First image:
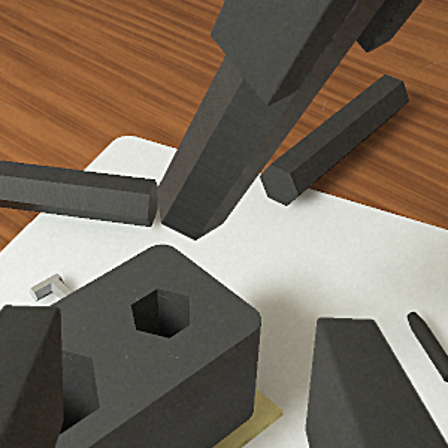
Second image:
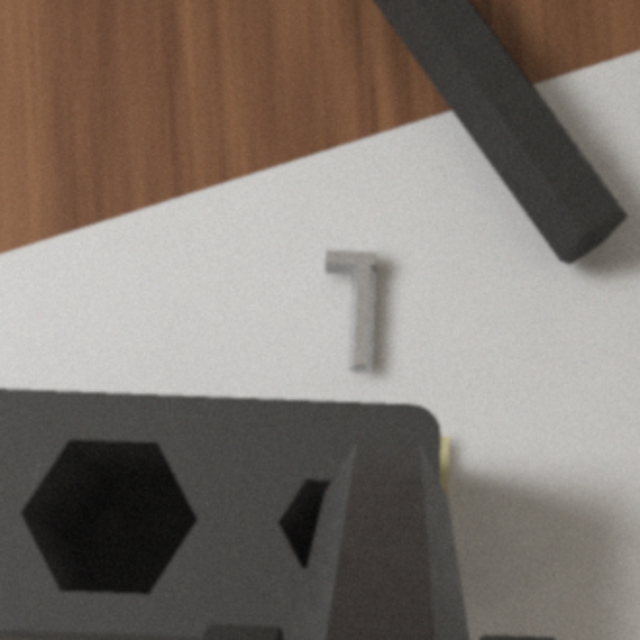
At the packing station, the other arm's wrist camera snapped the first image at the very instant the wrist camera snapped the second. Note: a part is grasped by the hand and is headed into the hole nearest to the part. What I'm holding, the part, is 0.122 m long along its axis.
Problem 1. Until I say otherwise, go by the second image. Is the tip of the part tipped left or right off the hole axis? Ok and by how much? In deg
2° right
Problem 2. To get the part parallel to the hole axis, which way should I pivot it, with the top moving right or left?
Right
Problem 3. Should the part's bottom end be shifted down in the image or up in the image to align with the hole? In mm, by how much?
1 mm up
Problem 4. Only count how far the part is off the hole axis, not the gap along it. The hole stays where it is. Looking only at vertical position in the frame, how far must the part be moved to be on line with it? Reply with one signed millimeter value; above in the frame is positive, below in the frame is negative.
+1 mm
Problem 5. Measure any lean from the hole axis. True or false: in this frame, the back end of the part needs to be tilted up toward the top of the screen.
True
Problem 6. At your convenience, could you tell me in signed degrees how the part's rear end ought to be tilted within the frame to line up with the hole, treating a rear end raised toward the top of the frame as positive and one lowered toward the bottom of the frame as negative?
+27°
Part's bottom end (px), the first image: (189, 207)
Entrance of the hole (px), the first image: (163, 312)
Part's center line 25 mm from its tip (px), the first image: (212, 170)
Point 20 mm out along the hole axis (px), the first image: (161, 275)
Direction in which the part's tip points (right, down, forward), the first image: [-0.28, 0.37, 0.89]
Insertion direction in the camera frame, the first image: [0.01, 0.70, 0.71]
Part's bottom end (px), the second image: (386, 495)
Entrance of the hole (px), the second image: (330, 524)
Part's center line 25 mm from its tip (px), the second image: (384, 532)
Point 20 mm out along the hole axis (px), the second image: (327, 510)
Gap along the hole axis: 45 mm
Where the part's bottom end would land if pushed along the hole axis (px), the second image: (381, 529)
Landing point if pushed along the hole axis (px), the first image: (190, 297)
